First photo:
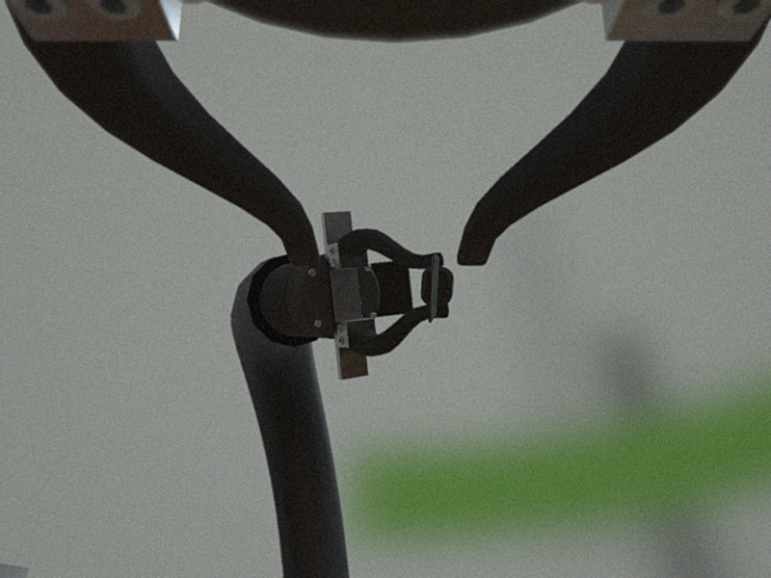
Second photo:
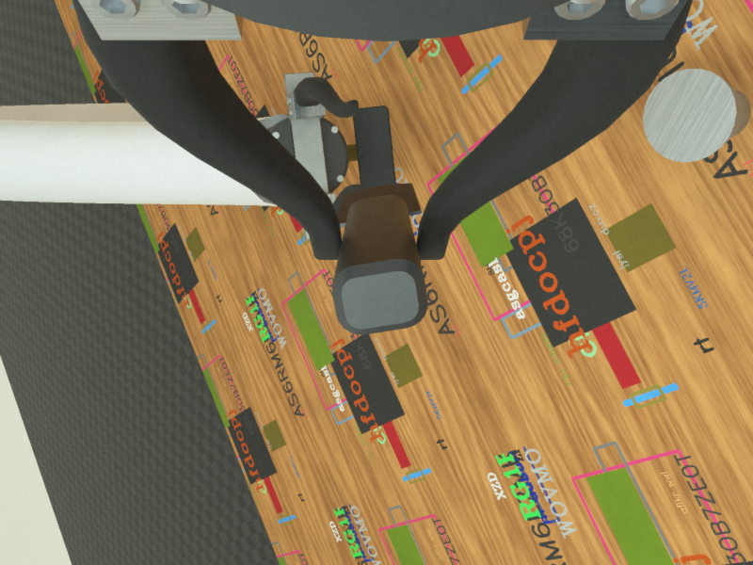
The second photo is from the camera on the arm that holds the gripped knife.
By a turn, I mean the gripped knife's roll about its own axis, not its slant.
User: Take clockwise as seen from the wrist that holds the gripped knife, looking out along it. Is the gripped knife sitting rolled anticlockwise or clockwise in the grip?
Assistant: anticlockwise

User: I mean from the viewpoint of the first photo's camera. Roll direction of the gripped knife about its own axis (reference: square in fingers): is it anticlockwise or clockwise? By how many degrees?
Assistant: clockwise, 10°

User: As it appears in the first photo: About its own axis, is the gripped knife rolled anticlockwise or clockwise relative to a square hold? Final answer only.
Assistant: clockwise

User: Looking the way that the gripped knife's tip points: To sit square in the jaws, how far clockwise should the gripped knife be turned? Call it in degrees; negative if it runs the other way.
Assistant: 10
